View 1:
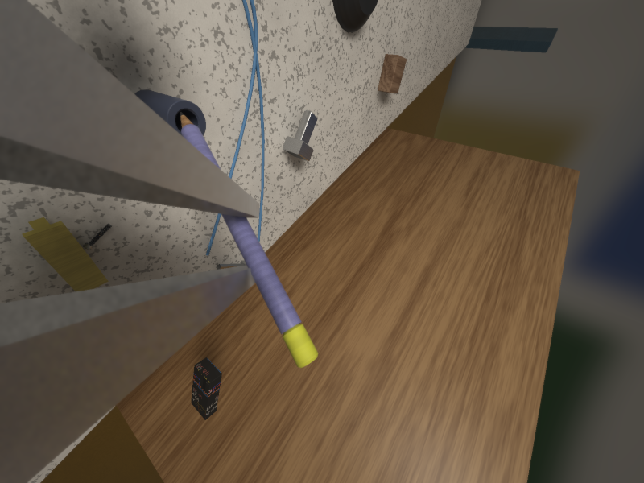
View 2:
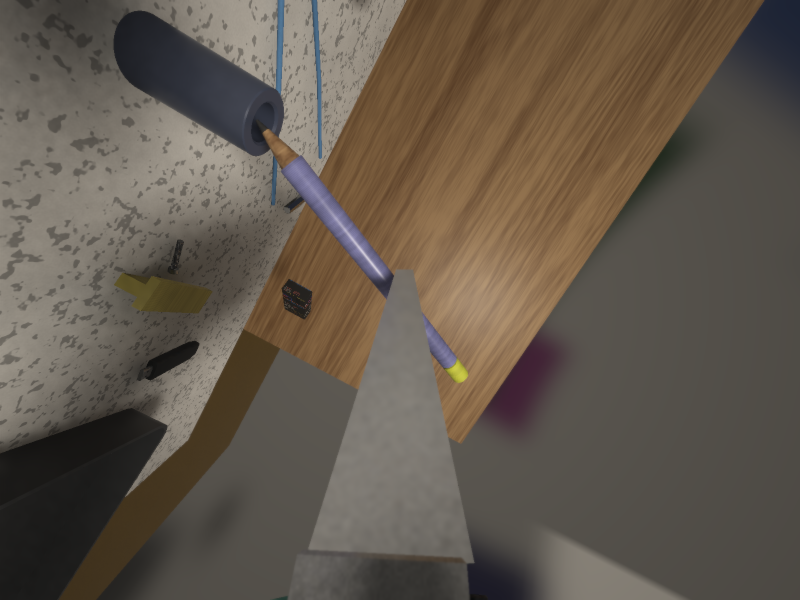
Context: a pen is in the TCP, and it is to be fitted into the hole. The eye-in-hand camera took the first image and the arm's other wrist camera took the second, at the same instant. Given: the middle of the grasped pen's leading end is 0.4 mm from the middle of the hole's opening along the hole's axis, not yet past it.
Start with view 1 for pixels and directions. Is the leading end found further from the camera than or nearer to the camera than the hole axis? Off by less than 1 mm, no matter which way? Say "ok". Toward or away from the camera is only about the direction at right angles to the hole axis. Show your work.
View 1: leading end at (180, 112), hole at (188, 122)
View 2: leading end at (256, 120), hole at (265, 124)
Let g be the gap along the axis, d the offset away from view 1's camera, and s the offset downward in view 1
s ≈ -4.0 mm
In view 1 it looks -4.0 mm out along the axis: 0.5 g + 0.87 d + 0.02 s = -4.0
In view 2 it looks -2.7 mm out along the axis: 0.88 g + 0.36 d + 0.32 s = -2.7
Solving: g = 0.3 mm, d = -4.7 mm
So: nearer
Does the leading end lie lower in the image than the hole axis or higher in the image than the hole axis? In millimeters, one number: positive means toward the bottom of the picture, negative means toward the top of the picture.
-4.0
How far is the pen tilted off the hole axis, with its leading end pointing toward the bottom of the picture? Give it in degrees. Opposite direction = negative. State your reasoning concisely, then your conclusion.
Leading end at (180, 112)
50 mm back along its center line: (215, 180)
If it were straight, that would be at (240, 132)
The difference has a component of 54.0 px toward the bottom of the picture
At about 2.14 px/mm, that's 54.0 / 2.14 = 25.2 mm
Its back end leans asin(25.2 / 50) = 30° that way, so its leading end points toward the top of the picture
So: -30
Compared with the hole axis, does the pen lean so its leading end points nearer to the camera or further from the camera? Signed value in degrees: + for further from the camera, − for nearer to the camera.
5
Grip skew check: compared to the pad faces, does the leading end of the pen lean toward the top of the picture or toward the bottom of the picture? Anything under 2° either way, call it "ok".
up
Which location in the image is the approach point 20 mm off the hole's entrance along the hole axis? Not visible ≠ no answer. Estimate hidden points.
(209, 130)
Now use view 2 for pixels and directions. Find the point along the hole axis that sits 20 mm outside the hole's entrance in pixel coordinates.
(317, 155)
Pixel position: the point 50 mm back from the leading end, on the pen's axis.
(353, 241)
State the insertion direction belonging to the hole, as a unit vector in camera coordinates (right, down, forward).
[-0.87, -0.49, -0.09]
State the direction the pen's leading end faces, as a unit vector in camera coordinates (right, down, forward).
[-0.55, -0.69, -0.46]
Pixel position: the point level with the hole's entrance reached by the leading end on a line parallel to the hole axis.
(255, 119)
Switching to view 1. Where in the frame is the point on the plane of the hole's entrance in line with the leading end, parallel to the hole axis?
(180, 112)
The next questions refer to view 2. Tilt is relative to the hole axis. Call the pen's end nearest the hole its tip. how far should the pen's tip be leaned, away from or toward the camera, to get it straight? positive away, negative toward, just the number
+18°
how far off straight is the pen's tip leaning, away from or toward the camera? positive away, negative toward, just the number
-18°
